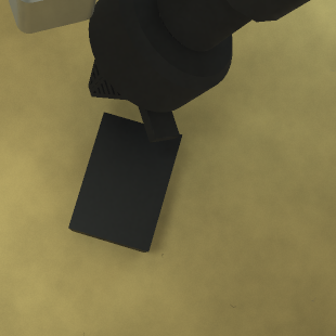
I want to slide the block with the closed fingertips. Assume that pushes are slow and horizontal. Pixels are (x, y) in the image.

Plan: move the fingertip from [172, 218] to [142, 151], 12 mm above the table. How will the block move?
It slides, and turns counterclockwise by about 30° (seen from above).
